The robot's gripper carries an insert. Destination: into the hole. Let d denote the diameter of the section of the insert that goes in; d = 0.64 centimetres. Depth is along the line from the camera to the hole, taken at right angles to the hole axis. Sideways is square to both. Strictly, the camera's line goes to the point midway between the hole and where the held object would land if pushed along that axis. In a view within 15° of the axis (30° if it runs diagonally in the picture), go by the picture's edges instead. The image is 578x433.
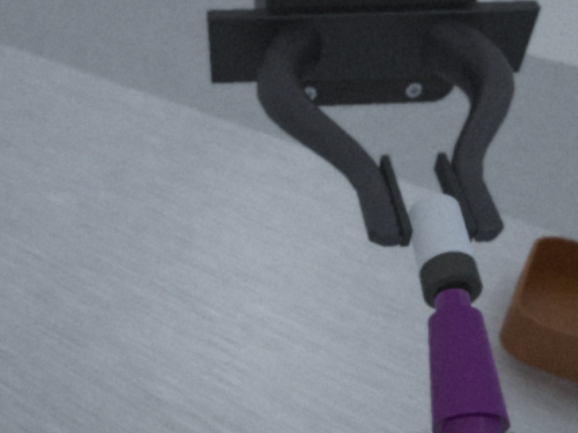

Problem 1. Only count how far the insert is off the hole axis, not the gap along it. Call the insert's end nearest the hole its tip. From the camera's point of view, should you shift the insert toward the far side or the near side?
The far side
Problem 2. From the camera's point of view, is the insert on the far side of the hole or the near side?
The near side
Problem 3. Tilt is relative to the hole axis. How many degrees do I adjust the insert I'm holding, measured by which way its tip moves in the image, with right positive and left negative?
-5°
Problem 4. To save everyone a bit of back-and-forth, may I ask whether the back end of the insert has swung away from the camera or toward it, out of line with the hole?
Away
